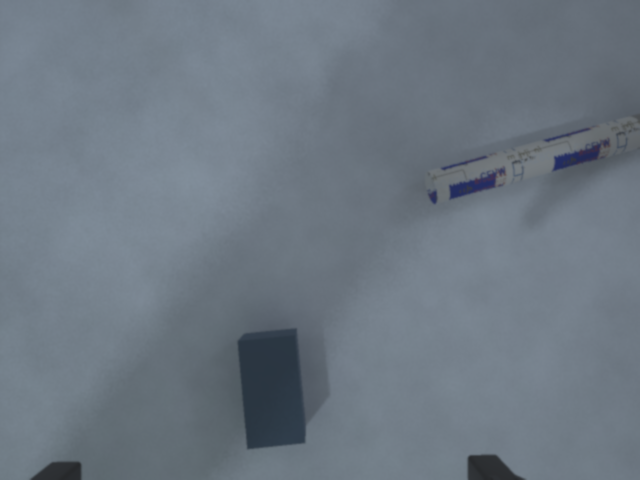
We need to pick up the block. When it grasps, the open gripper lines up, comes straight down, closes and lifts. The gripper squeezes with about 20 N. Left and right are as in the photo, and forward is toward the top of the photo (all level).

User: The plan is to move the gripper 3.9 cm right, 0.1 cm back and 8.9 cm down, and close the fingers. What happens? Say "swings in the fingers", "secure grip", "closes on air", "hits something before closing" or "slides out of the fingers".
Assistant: hits something before closing

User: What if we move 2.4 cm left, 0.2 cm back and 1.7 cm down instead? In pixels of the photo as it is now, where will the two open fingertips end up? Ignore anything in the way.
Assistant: (27, 458) and (370, 453)

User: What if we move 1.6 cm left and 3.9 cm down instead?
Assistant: (89, 424) and (384, 419)

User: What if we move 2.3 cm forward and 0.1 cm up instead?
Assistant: (82, 388) and (467, 383)

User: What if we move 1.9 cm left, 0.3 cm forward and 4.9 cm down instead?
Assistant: (93, 408) and (372, 404)

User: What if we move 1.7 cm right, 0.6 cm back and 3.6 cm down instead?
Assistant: (182, 445) and (481, 441)
